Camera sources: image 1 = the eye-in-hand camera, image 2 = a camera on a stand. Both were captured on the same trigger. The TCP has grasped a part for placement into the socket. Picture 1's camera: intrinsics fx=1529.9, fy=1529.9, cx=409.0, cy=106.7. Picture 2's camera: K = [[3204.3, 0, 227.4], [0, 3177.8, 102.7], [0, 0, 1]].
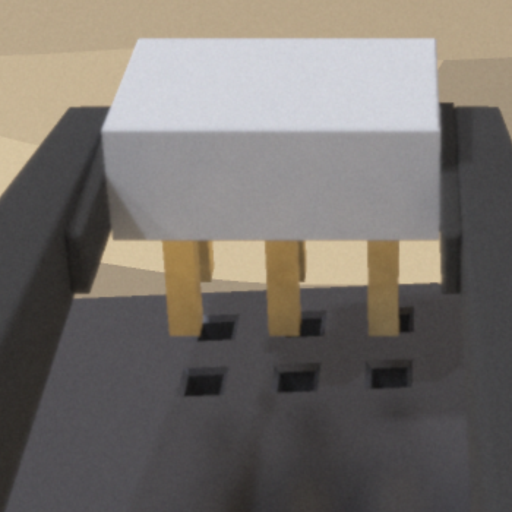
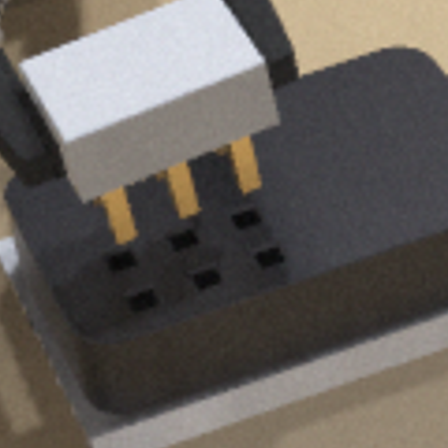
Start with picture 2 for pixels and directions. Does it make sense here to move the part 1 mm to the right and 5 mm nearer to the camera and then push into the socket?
No. Tilt the part's tail end 3° to the right, pivoting on its leading end. Then make that move, and push it straight in.

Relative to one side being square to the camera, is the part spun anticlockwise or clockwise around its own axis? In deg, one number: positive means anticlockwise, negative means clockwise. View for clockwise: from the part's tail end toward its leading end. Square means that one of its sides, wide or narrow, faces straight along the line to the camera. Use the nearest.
11
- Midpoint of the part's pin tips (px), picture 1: (288, 300)
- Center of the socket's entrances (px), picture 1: (299, 350)
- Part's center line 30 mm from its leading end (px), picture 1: (279, 83)
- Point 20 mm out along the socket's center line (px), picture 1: (284, 219)
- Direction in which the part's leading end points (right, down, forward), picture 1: [0.00, 0.90, 0.44]
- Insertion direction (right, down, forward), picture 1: [0.07, 0.89, 0.45]
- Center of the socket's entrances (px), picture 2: (195, 256)
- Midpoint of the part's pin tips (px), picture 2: (174, 190)
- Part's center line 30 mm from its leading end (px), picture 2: (140, 63)
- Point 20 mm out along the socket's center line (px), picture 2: (179, 171)
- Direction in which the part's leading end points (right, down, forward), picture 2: [0.19, 0.75, 0.64]
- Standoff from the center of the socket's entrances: 12 mm
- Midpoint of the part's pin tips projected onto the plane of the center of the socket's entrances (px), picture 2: (183, 238)
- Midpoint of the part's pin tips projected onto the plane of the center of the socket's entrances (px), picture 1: (297, 375)

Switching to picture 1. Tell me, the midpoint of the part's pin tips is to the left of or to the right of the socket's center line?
Left

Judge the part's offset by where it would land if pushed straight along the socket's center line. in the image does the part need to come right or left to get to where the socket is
right
